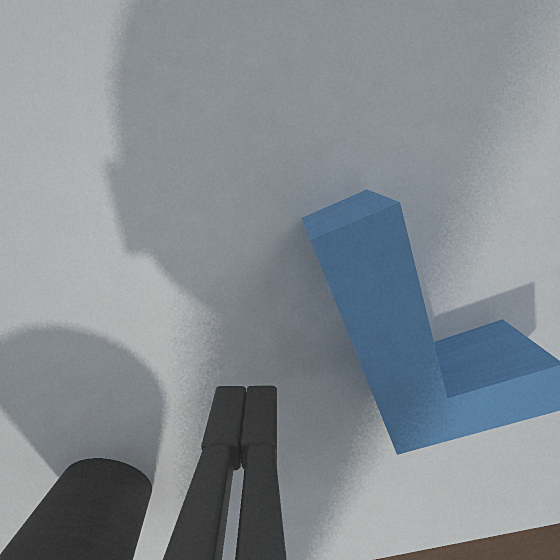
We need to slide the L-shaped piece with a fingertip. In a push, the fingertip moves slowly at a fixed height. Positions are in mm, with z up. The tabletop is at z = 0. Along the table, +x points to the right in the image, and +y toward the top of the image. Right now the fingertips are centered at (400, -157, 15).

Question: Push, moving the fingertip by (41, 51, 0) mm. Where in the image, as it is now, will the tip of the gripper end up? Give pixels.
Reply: (388, 259)

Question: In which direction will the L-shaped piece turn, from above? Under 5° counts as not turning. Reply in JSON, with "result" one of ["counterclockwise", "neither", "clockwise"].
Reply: {"result": "clockwise"}
